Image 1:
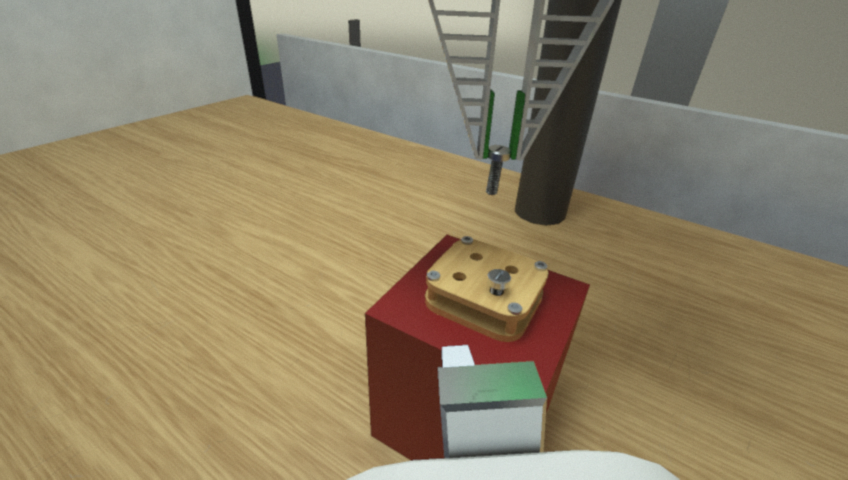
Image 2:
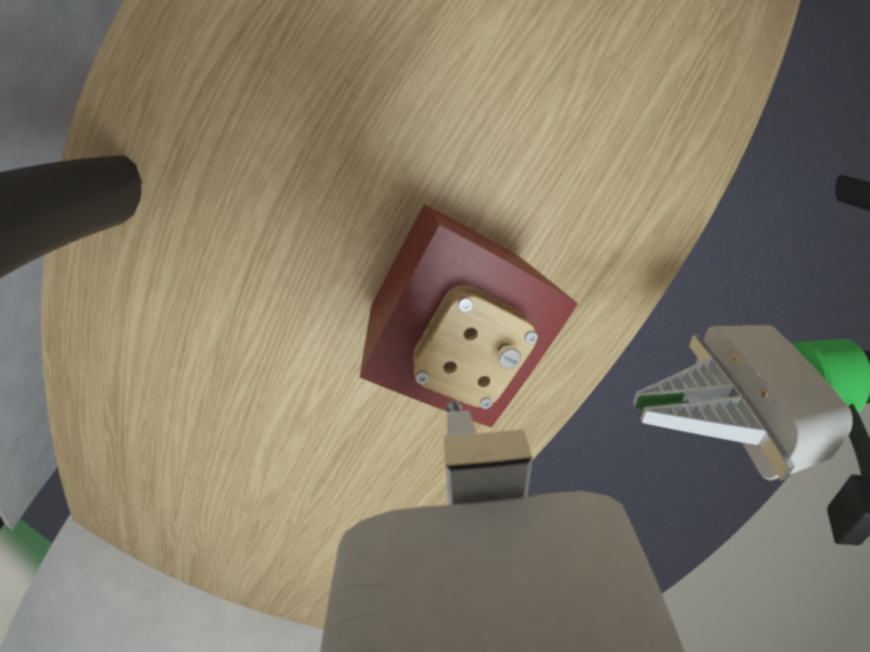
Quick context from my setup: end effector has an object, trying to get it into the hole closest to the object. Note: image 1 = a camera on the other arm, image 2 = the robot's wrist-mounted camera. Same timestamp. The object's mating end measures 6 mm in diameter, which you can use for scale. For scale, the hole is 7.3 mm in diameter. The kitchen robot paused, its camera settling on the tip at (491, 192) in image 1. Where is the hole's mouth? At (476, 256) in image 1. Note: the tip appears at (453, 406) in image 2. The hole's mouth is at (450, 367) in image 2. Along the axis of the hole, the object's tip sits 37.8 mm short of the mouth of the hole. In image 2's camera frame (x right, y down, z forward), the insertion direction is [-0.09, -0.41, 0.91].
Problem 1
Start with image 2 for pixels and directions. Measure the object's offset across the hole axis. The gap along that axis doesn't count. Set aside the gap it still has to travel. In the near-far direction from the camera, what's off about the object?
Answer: It's too near the camera.
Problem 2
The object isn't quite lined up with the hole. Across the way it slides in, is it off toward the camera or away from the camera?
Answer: toward
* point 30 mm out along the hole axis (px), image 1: (482, 209)
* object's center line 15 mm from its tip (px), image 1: (496, 165)
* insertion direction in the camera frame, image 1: [-0.04, 0.83, 0.56]
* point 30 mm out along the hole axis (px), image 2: (459, 401)
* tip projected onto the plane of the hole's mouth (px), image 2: (443, 361)
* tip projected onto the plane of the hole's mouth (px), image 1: (482, 253)
